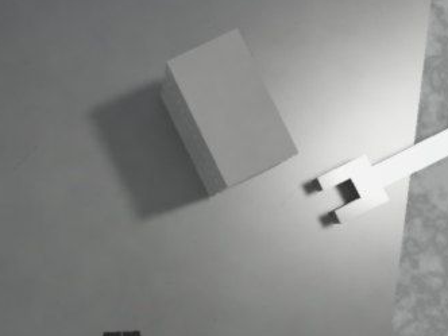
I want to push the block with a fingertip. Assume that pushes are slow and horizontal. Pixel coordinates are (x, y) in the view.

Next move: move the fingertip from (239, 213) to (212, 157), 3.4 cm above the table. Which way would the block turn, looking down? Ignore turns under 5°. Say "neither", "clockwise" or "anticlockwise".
clockwise
